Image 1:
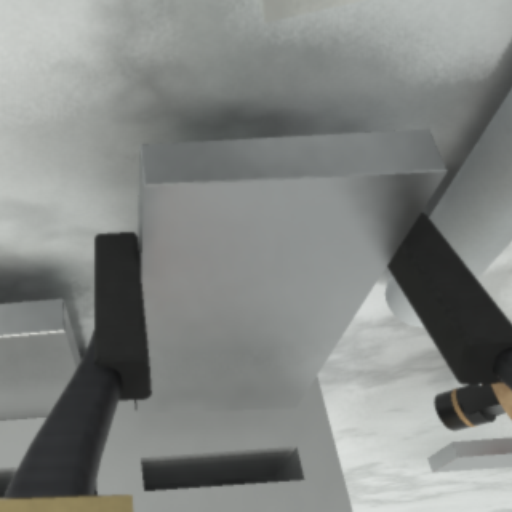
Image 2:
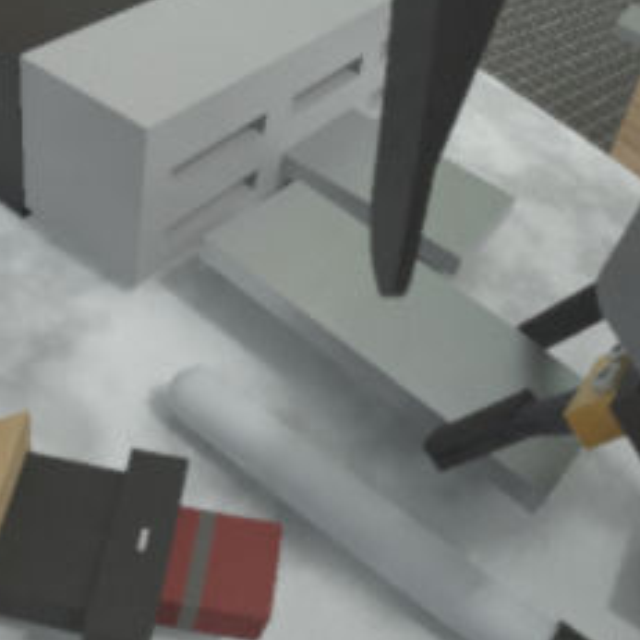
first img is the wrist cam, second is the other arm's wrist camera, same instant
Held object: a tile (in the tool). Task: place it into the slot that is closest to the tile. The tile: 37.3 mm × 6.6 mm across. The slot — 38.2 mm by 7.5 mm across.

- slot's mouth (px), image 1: (207,389)
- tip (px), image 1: (214,396)
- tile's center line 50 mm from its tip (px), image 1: (240,312)
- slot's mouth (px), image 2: (212,209)
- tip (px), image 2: (250,216)
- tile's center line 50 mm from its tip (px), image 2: (408,329)
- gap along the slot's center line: 11.9 mm
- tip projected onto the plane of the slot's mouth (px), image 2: (214,194)
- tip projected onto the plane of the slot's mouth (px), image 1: (211,409)

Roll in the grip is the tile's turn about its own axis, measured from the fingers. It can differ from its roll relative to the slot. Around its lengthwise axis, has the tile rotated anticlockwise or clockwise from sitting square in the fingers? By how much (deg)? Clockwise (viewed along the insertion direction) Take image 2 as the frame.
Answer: 0.0°

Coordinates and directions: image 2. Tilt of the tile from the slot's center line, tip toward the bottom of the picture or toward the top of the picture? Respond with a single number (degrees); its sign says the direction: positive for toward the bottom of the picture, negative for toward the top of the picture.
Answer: -2.8

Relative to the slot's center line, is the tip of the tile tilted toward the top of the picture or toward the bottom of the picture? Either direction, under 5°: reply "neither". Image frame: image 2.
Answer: neither

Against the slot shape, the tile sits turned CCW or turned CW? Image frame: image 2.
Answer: CW

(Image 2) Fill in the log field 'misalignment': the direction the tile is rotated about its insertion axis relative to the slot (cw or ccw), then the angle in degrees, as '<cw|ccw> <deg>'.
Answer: cw 1.9

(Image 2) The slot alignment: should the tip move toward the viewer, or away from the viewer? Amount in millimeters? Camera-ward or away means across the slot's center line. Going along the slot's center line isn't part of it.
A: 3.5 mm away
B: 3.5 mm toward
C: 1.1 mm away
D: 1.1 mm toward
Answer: A

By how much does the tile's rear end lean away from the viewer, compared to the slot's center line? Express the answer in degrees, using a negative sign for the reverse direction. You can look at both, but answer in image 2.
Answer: -0.3

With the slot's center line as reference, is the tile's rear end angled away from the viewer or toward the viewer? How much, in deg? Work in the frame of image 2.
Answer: toward, 0.3°
